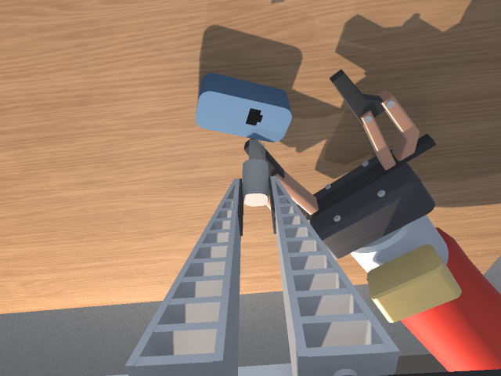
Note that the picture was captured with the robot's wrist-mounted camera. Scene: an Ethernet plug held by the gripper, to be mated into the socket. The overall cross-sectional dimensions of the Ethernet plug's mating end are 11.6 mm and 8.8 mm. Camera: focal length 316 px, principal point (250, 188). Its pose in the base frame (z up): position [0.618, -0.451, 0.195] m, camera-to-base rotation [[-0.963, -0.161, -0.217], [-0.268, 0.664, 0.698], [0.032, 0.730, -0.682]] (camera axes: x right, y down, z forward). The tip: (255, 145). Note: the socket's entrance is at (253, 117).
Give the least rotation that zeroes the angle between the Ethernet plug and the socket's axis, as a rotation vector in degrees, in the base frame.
[13, 2, 0]
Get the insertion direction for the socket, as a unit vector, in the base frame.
[0.00, 0.00, -1.00]
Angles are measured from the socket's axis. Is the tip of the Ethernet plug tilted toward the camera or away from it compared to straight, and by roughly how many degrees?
Toward the camera, 13°
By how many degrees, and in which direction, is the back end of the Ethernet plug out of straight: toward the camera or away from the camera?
13°, away from the camera
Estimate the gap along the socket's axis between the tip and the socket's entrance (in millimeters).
28.4 mm
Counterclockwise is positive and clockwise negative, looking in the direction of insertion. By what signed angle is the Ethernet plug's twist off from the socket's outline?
+20°
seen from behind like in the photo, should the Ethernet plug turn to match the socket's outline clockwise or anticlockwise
clockwise
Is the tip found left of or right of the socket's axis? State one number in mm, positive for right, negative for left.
0.3
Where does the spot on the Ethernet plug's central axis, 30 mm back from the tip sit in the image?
(255, 190)
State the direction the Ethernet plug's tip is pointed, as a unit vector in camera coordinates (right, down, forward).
[0.01, -0.87, 0.50]
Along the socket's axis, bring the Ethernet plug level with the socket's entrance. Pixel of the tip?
(253, 117)
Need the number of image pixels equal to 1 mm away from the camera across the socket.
1.3
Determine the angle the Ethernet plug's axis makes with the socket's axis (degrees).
13°
